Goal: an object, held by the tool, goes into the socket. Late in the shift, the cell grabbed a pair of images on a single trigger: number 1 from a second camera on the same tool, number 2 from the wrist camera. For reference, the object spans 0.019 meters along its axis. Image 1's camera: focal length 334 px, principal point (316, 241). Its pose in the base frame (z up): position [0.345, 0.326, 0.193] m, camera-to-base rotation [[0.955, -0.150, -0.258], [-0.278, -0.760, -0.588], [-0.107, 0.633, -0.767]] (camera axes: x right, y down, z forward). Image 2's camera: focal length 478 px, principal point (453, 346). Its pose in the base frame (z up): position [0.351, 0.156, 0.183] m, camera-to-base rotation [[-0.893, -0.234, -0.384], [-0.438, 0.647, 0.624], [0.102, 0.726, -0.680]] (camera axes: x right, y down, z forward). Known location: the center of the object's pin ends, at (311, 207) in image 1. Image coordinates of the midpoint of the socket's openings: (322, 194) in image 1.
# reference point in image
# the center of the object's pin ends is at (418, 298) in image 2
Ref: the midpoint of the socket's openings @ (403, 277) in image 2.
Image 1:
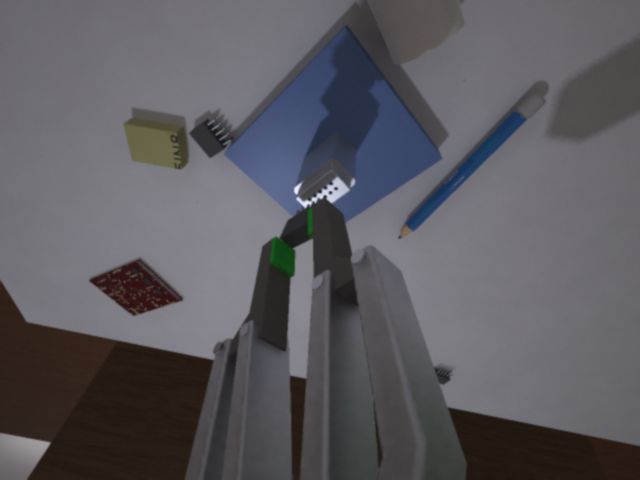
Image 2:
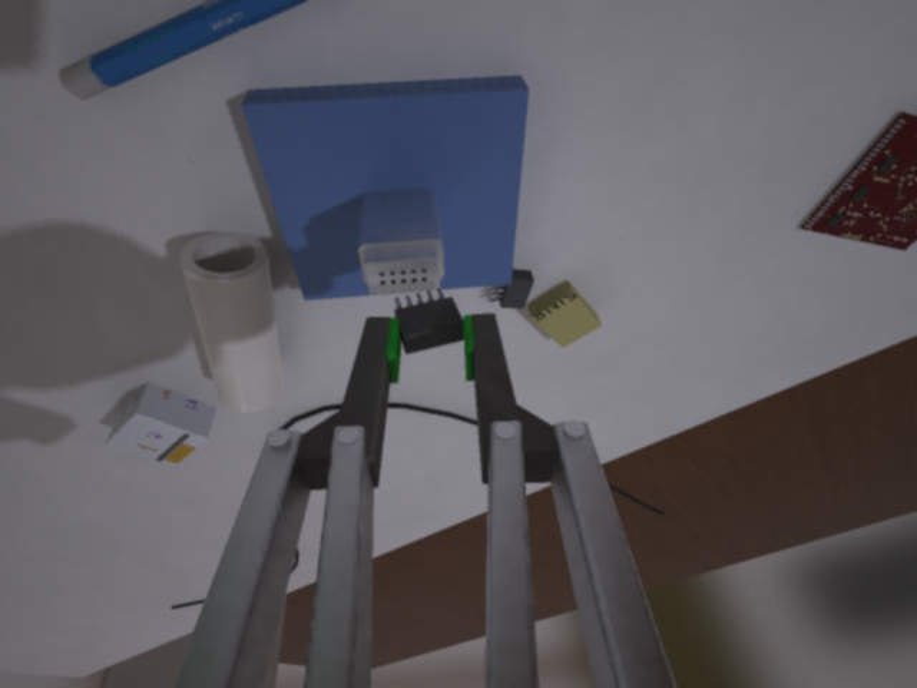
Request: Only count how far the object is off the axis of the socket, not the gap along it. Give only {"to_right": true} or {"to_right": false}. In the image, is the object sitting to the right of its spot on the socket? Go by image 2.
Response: {"to_right": true}
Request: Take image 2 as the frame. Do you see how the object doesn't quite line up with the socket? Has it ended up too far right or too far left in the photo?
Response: It's ended up too far right.
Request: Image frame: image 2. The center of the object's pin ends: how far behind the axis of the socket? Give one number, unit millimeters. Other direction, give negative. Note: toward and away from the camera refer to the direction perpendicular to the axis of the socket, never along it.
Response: 1.7
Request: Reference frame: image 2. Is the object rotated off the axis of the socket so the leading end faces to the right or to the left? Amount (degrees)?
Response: Left, 12°
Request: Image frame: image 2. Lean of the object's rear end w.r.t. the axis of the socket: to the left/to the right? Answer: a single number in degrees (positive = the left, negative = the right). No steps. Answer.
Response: -12
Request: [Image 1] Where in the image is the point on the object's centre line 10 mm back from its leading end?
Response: (305, 222)
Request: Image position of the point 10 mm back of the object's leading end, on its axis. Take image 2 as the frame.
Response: (426, 318)
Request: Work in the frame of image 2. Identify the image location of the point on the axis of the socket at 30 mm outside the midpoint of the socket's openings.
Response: (406, 341)
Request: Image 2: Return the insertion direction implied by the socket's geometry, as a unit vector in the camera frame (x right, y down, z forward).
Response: [-0.10, -0.73, 0.68]
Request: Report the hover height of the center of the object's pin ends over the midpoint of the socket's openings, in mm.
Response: 9.3 mm
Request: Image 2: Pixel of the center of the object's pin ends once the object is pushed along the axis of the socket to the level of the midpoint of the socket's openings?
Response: (416, 280)
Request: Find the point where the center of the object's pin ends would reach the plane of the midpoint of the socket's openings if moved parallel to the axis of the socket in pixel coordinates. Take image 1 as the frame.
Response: (313, 196)
